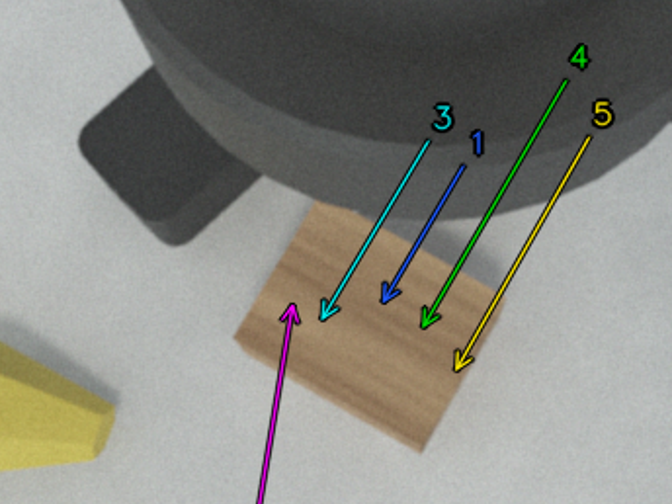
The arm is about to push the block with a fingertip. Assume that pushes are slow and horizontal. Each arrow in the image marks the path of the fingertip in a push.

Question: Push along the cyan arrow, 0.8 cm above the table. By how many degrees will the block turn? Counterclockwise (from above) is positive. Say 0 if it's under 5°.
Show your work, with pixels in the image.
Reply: The push goes from (428, 141) to (322, 318).
In the image, it goes mostly down.
The center of mass is at (371, 326).
The push's line passes left of the center of mass.
Pushing down, left of the center of mass, turns it counterclockwise.
Answer: 48
